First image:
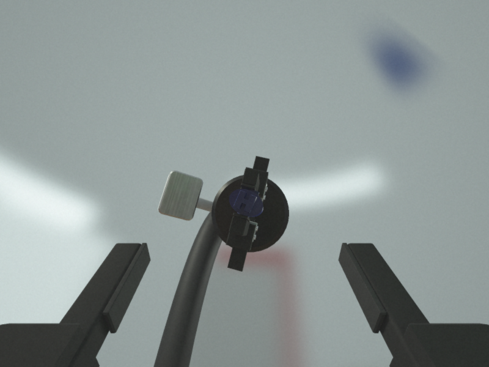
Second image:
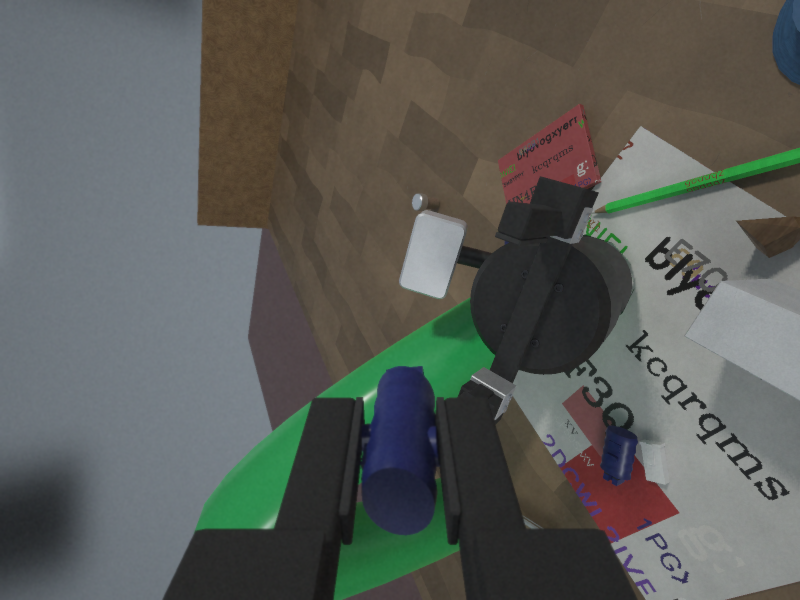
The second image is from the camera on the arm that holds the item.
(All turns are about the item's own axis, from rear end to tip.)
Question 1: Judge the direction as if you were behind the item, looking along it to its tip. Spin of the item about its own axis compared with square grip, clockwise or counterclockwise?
counterclockwise
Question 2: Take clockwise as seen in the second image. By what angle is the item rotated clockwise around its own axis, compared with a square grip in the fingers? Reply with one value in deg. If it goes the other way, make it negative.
-10
